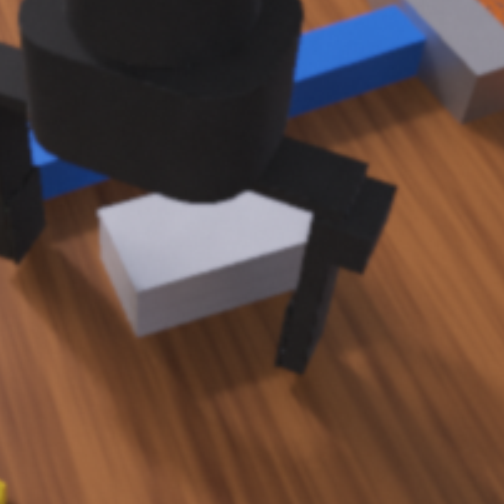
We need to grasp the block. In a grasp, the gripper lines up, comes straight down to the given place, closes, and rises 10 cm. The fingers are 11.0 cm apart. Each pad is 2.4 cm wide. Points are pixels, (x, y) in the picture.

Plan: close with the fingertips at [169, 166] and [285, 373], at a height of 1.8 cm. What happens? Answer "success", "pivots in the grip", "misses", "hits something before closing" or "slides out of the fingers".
success
